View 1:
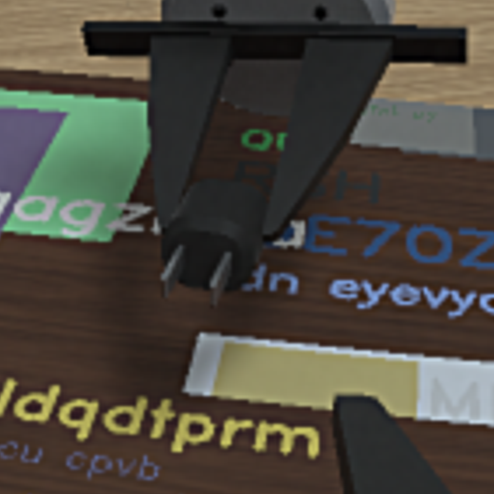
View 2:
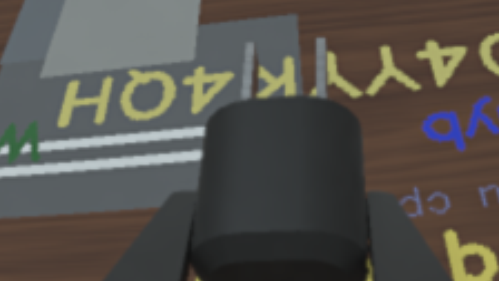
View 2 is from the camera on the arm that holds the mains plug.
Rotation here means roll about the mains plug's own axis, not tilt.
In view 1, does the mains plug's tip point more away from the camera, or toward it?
Toward
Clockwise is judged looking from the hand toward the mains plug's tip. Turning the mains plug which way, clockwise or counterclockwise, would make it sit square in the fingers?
Clockwise
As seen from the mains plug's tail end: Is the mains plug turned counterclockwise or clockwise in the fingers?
Counterclockwise
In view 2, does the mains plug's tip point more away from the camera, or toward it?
Away
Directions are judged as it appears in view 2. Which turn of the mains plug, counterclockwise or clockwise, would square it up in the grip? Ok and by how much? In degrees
Clockwise, 5°
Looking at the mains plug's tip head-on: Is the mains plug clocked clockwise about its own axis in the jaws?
Yes
